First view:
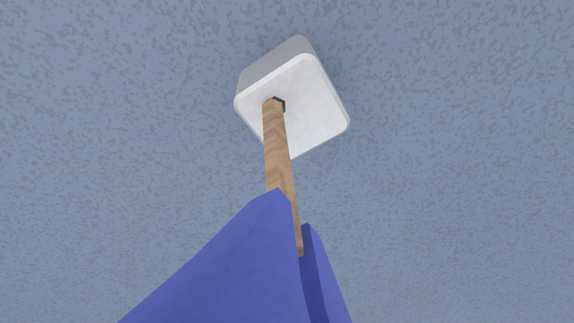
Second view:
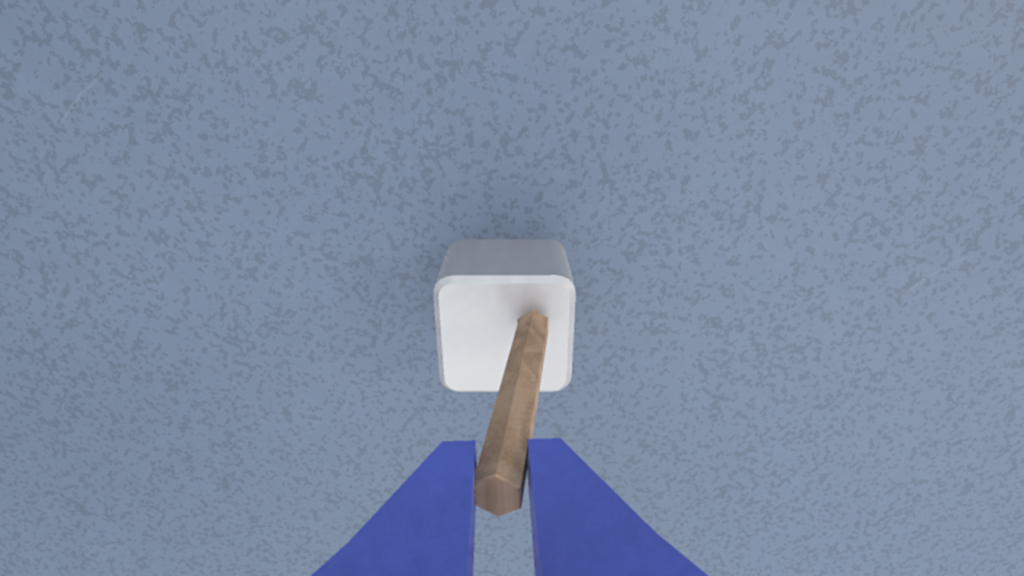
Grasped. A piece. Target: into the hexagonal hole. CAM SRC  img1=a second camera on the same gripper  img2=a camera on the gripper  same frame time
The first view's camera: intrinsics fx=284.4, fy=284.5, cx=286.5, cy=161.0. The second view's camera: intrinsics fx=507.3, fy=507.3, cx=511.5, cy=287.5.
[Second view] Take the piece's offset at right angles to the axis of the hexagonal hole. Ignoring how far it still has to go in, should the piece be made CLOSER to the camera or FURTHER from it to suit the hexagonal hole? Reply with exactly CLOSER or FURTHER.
FURTHER
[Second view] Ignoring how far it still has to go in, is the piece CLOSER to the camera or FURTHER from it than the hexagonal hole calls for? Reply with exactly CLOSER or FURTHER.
CLOSER
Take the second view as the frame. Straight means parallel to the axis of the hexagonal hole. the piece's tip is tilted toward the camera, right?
no
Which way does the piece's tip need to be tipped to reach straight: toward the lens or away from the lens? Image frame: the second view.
Toward the lens, by 2°.
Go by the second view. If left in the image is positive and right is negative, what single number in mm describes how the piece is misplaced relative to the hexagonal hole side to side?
-0.7 mm
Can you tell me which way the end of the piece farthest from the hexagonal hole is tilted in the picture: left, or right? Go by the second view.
Left
